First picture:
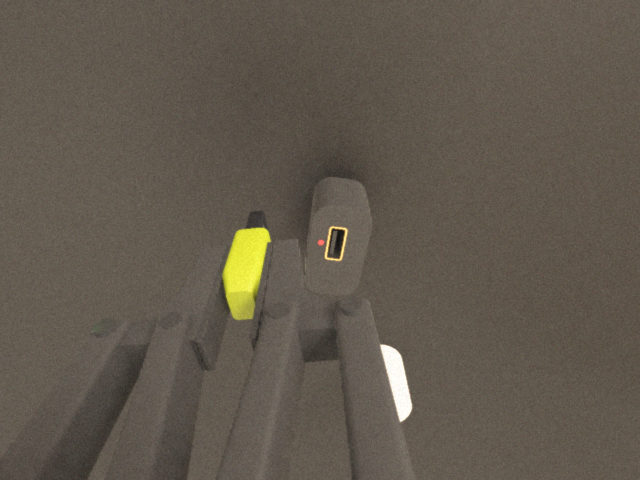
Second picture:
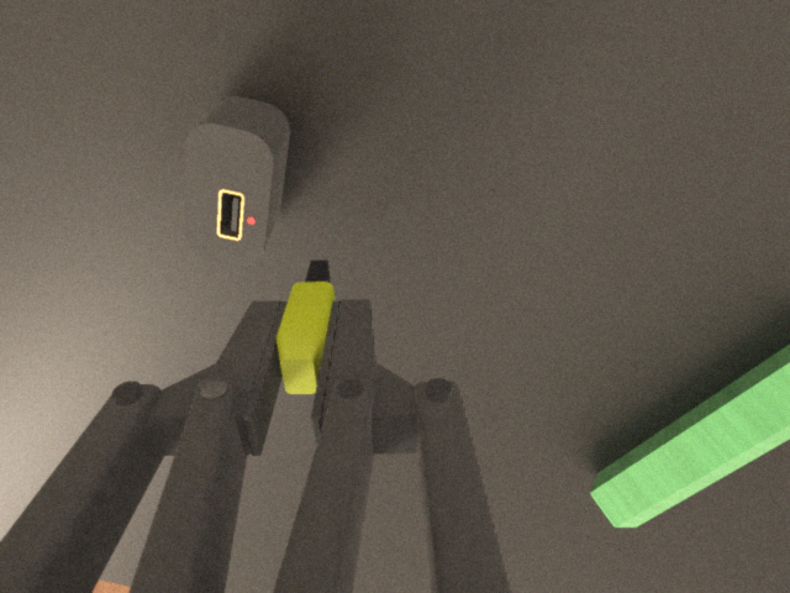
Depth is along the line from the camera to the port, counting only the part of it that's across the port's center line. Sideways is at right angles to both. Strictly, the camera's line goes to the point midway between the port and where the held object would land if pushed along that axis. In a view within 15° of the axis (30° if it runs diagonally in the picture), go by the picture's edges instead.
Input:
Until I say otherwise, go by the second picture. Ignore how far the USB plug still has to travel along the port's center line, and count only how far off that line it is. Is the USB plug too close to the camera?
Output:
No.

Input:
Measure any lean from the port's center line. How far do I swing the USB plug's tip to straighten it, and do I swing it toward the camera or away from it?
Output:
2°, toward the camera

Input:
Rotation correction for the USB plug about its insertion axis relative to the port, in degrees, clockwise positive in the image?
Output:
+15

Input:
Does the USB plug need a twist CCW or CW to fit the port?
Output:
It needs a 15° twist CW.

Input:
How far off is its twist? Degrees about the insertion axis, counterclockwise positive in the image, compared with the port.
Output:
+15

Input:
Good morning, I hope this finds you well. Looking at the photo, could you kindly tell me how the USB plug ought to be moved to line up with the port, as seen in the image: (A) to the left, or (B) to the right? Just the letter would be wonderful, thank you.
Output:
A

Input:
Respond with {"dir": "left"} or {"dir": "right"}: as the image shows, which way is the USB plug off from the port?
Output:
{"dir": "right"}

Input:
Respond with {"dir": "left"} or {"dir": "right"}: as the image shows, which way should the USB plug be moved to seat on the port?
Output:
{"dir": "left"}
